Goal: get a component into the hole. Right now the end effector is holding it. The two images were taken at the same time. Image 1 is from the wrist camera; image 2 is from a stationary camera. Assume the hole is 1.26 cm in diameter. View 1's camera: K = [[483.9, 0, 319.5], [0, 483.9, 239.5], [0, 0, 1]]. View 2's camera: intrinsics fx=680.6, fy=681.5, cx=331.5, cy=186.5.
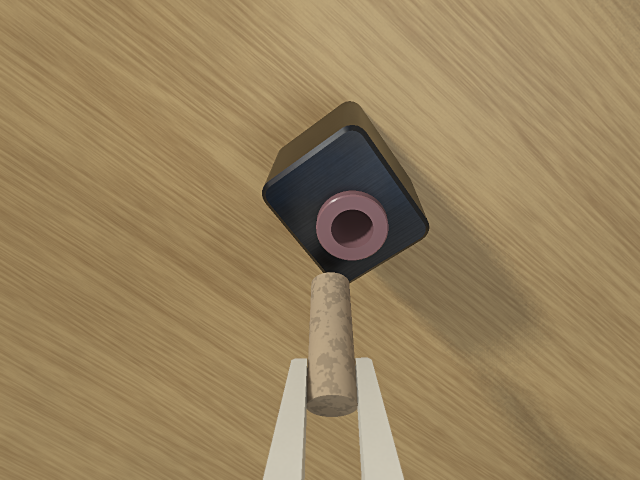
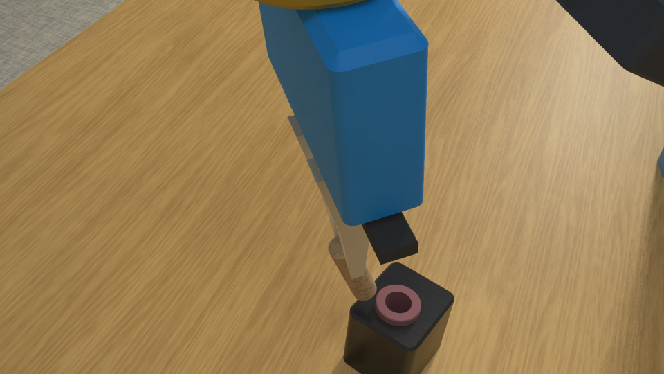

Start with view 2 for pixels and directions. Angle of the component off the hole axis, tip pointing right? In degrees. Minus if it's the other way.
18
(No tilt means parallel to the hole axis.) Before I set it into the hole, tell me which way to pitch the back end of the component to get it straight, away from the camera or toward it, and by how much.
Away from the camera by 12°
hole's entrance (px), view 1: (352, 229)
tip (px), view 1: (330, 284)
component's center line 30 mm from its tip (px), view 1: (331, 377)
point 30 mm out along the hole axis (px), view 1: (354, 280)
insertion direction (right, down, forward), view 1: [0.04, -0.43, 0.90]
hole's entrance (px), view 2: (398, 302)
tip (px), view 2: (364, 289)
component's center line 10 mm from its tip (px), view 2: (359, 278)
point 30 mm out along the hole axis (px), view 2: (407, 259)
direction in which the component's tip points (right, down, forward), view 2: [0.28, 0.60, 0.75]
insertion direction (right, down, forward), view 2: [-0.07, 0.73, 0.68]
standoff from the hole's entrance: 6.4 mm
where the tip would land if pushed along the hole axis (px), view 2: (363, 298)
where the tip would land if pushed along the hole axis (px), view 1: (330, 273)
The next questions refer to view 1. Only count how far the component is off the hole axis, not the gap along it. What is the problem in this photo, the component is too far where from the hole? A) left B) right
A
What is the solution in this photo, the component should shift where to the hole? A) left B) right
B
